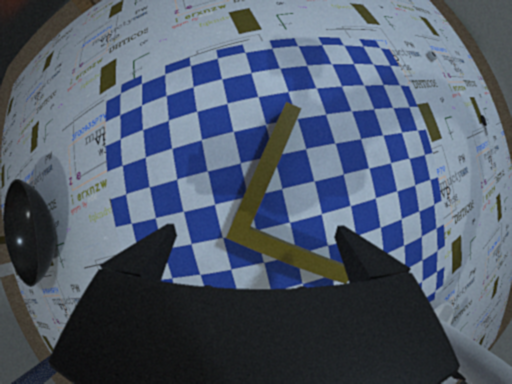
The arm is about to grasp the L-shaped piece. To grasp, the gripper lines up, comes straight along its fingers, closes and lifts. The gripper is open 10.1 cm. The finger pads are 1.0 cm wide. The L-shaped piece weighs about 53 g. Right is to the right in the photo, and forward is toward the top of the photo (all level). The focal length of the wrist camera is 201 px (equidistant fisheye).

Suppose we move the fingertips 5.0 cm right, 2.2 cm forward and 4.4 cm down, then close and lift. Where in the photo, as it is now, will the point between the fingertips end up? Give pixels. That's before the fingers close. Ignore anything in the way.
(315, 196)

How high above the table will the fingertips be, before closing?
1.2 cm

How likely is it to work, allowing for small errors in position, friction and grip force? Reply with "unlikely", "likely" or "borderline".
unlikely

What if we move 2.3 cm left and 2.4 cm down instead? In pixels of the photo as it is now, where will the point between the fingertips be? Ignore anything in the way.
(223, 227)

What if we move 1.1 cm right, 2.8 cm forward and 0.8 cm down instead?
(272, 187)
